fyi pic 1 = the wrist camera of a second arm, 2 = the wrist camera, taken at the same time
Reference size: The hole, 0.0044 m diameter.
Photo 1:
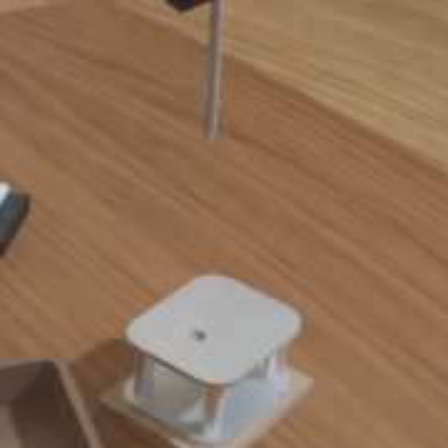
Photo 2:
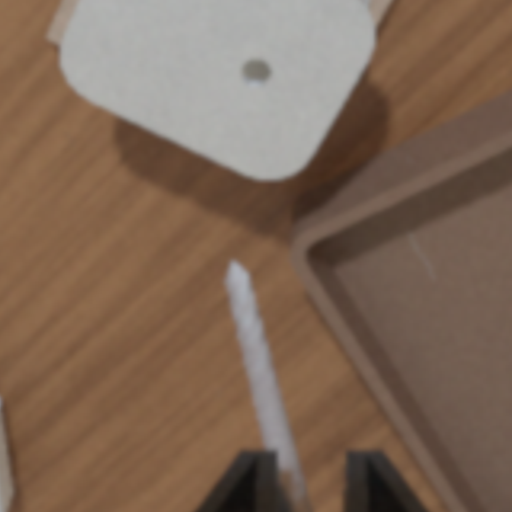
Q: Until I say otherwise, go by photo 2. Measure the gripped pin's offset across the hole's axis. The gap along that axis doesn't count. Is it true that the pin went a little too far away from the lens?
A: Yes
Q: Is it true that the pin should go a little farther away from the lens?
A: No
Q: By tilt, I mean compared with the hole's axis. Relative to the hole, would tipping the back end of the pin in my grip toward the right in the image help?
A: No
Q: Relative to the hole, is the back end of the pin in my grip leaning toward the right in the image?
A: Yes
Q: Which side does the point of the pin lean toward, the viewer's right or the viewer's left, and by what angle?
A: The viewer's left, 10°
